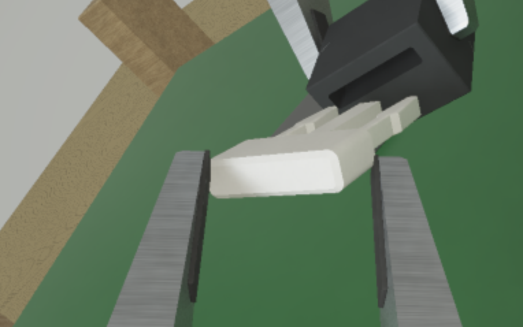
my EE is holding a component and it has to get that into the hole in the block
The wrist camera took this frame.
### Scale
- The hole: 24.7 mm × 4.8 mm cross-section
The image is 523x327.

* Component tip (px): [372, 111]
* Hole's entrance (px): [373, 79]
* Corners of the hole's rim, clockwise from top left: [326, 95], [411, 46], [424, 61], [339, 110]
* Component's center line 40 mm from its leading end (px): [275, 171]
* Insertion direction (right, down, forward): [0.22, -0.63, 0.74]
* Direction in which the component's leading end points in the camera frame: [0.51, -0.33, 0.80]
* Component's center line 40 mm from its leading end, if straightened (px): [341, 240]
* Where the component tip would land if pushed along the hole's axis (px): [381, 75]

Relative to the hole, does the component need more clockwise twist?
No.

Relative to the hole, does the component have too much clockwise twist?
Yes.

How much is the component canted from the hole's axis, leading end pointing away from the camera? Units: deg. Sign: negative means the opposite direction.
14

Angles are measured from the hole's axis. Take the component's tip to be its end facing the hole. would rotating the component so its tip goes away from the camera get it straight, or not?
no

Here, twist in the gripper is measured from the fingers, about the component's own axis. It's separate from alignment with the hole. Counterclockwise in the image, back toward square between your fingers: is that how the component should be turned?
No

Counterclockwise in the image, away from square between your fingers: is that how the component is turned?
Yes

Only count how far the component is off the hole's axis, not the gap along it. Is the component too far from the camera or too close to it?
Too close to the camera, by 1.5 mm.

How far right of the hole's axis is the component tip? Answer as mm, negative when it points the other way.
1.4

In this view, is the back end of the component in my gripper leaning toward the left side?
Yes

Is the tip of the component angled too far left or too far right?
Too far right
